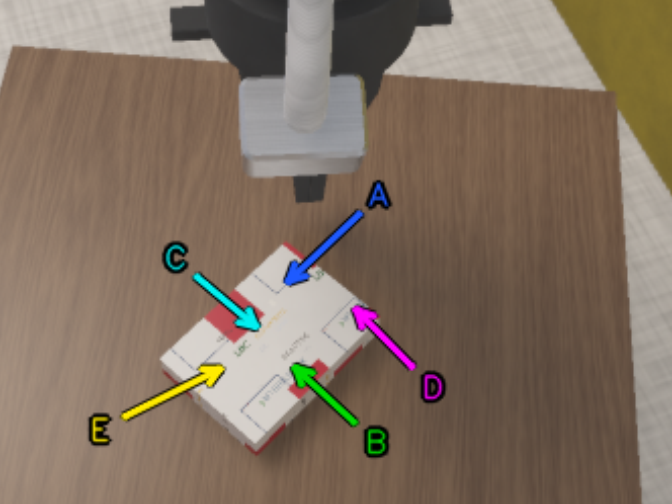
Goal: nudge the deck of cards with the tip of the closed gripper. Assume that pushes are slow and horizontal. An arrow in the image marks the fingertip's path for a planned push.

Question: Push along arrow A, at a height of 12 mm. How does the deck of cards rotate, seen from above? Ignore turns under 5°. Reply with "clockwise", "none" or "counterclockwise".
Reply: counterclockwise
